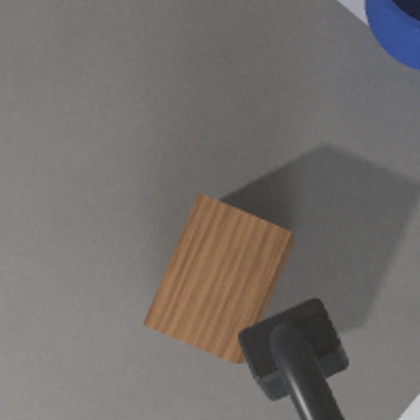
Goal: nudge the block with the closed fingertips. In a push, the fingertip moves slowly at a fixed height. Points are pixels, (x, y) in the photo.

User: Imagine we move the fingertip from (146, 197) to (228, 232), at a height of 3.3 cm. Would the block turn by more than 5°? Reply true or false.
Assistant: true
